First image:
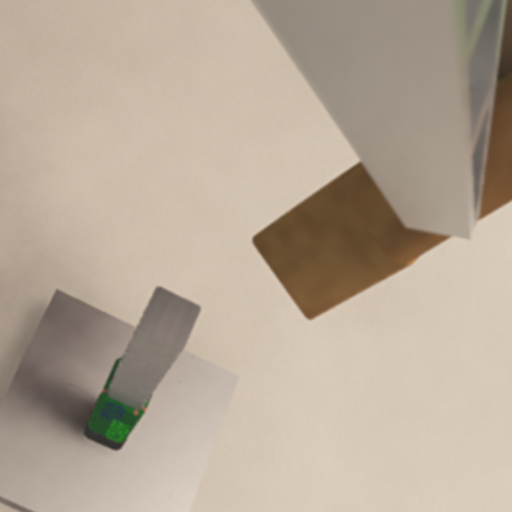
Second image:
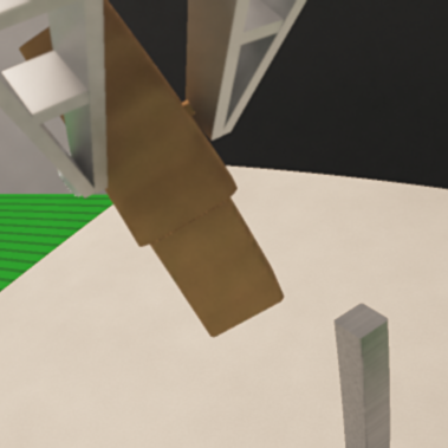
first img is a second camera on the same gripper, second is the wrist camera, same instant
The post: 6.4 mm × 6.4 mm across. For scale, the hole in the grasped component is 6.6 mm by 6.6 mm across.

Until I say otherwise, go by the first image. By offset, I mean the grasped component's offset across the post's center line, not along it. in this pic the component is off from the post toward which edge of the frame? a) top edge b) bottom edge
a

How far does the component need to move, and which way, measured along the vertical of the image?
9.2 mm toward the bottom

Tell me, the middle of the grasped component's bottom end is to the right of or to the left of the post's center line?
Right

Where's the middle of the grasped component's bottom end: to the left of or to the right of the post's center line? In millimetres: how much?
15.4 mm right

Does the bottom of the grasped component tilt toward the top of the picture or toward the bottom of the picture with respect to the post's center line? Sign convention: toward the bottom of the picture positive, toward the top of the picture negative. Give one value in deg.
6

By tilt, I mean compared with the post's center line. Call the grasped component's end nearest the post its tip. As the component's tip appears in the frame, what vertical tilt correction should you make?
Tip tilted up

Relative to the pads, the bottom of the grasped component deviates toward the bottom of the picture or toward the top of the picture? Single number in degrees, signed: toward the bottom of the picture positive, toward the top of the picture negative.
11

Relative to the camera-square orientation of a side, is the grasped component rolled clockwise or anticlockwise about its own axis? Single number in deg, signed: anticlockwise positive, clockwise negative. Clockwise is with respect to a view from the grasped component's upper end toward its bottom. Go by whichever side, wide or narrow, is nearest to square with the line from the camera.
4

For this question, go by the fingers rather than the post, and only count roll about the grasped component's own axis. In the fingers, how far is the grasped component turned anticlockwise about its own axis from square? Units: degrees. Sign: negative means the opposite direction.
-27

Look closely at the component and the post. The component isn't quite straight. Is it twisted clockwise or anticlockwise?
clockwise
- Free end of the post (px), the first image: (169, 317)
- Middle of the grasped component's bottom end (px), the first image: (304, 259)
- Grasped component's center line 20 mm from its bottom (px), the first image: (417, 190)
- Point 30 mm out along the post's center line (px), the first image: (236, 208)
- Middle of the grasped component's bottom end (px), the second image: (243, 302)
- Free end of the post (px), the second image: (360, 319)
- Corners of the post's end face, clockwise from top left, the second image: (332, 320), (361, 302), (389, 319), (360, 338)
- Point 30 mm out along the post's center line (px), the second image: (340, 138)
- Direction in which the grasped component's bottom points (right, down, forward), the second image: [0.53, 0.76, 0.37]
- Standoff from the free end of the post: 4.7 mm
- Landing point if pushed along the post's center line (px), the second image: (248, 325)
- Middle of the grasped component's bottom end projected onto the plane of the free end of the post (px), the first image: (292, 273)

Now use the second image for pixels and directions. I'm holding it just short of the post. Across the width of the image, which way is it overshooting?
To the left.

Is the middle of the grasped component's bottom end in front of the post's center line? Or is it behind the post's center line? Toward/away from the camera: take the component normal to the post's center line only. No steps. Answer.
Behind

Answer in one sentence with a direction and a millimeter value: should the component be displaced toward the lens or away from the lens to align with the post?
It should be displaced 2.8 mm toward the lens.
